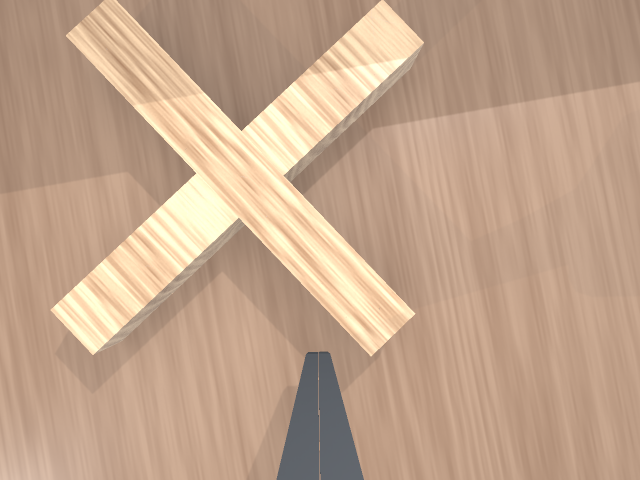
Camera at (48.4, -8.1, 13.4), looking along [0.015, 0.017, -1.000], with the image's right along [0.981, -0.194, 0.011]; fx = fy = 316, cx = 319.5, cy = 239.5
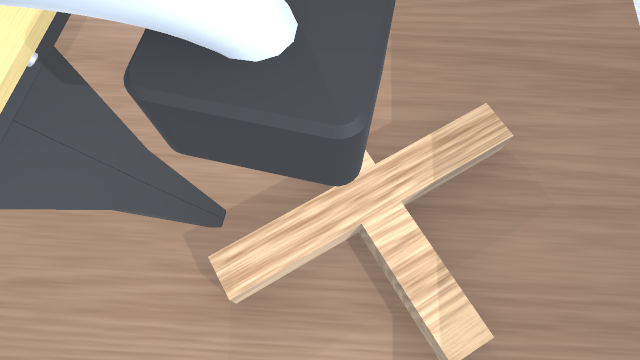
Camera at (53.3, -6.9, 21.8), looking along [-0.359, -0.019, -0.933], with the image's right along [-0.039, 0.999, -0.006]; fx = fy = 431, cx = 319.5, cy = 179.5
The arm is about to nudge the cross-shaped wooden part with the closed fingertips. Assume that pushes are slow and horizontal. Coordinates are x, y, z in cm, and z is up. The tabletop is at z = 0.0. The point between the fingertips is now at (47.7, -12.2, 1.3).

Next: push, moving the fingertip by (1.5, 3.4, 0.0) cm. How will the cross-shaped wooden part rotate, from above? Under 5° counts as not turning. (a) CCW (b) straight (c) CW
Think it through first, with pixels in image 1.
The push goes from (318, 357) to (340, 260).
In image 1, it goes mostly up.
The center of mass is at (245, 179).
The push's line passes right of the center of mass.
Pushing up, right of the center of mass, turns it counterclockwise.
Answer: a
